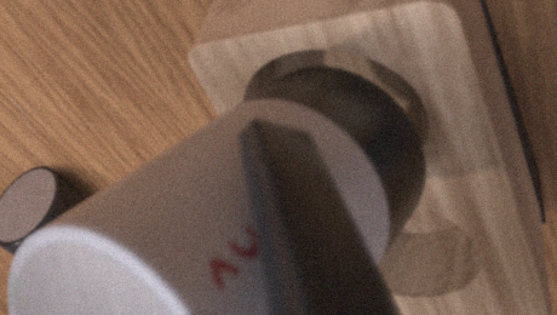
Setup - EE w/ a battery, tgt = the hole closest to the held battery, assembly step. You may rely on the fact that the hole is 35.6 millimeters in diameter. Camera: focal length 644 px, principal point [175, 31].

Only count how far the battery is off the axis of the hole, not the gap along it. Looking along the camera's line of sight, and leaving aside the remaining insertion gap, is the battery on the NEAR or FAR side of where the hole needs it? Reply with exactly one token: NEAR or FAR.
NEAR
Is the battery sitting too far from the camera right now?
No
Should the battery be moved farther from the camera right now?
Yes
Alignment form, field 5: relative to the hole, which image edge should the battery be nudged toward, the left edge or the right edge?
Left edge
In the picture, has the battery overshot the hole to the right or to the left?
It has overshot to the right.
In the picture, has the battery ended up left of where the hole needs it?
No
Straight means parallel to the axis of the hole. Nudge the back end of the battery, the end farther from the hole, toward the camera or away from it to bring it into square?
Away from it
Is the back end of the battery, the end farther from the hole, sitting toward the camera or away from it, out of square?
Toward the camera
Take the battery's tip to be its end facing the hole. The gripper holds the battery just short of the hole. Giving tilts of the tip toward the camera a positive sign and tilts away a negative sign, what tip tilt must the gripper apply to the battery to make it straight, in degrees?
+20°
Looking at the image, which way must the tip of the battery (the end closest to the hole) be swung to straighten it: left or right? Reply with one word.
left
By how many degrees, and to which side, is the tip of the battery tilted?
19° to the right
